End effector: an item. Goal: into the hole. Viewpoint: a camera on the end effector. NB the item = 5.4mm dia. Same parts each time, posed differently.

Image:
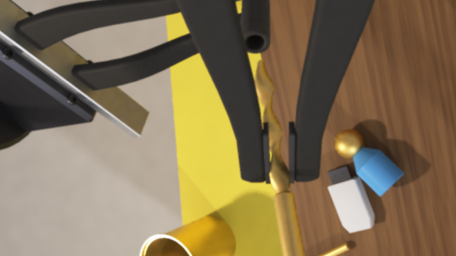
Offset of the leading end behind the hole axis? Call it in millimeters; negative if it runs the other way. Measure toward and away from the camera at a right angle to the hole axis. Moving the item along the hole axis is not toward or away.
3.8

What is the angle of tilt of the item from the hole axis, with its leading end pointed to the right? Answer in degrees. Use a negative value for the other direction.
-8.9
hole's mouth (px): (255, 43)

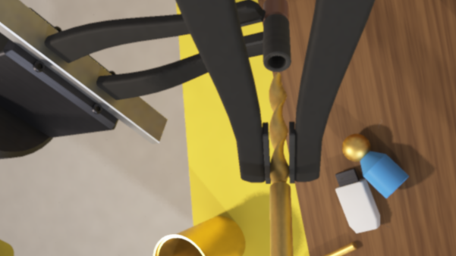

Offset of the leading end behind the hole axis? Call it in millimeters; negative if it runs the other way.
0.0

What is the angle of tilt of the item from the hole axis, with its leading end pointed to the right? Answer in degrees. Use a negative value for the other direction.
0.0
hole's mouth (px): (277, 62)

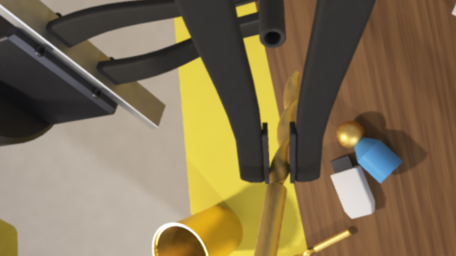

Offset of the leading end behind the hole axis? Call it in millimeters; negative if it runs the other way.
-0.5

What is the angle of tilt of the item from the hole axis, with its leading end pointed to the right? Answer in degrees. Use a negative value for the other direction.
10.1
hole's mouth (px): (272, 38)

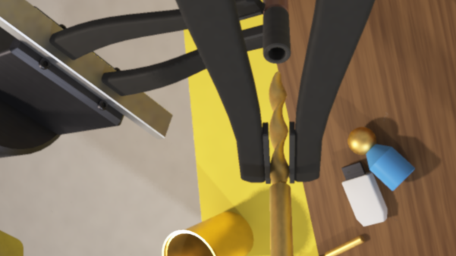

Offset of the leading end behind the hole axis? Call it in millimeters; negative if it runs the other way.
0.0

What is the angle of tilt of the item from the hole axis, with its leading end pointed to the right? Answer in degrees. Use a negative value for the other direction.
0.0
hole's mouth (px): (276, 54)

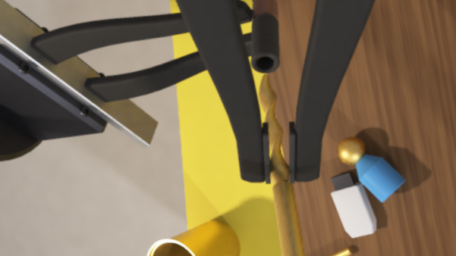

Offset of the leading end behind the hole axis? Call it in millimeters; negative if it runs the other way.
3.9

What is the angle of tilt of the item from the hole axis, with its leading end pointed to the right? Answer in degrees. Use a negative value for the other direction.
-6.3
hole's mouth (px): (265, 64)
